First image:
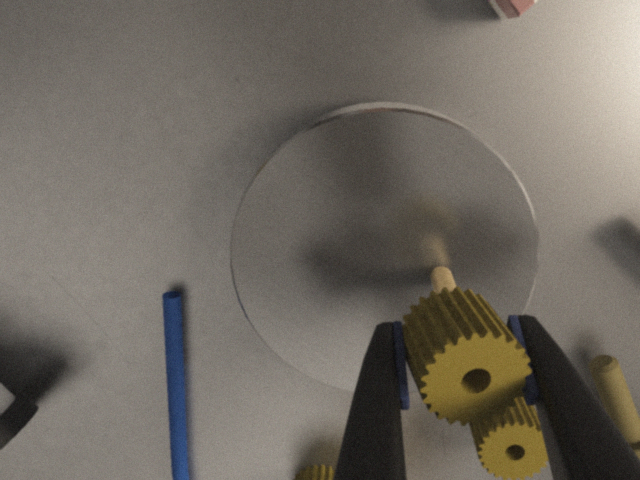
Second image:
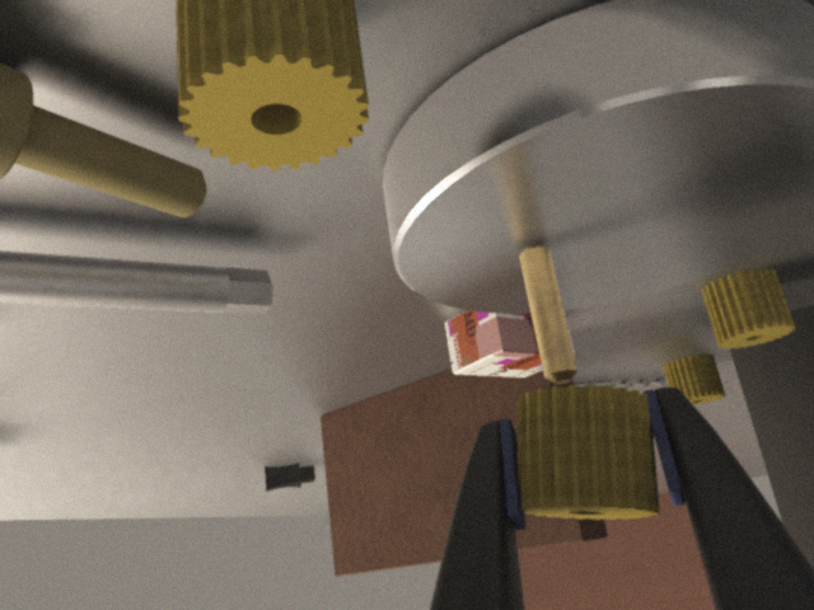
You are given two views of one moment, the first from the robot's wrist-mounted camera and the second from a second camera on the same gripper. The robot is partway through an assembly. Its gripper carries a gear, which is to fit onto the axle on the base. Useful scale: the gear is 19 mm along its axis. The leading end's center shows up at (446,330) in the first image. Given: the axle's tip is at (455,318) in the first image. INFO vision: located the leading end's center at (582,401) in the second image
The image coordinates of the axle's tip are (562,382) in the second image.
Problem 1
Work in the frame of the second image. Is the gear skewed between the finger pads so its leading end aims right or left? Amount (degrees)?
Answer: right, 10 deg
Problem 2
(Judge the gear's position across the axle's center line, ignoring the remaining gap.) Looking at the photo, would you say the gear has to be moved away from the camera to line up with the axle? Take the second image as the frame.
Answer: Yes
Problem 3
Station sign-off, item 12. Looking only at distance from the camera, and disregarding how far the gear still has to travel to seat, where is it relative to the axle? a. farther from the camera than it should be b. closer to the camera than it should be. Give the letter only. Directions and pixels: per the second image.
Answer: b
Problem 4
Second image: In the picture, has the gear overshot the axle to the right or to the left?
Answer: It has overshot to the right.
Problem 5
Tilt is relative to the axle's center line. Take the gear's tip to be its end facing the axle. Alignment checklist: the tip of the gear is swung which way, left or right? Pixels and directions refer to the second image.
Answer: right
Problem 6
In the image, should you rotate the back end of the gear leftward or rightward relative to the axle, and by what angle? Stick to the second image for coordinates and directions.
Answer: Rightward, 10°
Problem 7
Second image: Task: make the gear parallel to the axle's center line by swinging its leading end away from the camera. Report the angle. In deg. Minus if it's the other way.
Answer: -4
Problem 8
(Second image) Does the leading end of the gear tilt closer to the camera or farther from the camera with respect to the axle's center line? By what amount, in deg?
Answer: farther, 4 deg
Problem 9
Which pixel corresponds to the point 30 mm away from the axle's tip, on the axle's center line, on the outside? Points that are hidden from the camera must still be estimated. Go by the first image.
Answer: (481,394)
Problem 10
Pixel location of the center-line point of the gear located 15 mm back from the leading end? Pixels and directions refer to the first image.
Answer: (469,369)
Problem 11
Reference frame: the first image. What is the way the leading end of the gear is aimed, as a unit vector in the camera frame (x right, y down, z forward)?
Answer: [-0.10, -0.39, 0.92]
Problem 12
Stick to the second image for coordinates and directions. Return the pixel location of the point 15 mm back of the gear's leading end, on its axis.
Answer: (586,489)
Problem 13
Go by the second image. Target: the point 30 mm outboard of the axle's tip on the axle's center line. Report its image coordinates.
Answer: (601,558)
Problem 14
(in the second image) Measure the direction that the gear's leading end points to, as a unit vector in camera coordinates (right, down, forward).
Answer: [0.05, -0.93, 0.37]
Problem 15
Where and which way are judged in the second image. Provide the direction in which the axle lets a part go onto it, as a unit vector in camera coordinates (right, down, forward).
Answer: [-0.13, -0.93, 0.35]
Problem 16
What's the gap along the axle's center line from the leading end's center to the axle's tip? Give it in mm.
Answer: 4 mm
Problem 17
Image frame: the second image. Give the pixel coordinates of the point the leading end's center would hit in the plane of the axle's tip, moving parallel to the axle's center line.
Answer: (577,378)
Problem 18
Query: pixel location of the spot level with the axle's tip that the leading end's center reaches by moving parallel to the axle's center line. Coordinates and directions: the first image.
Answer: (444,321)
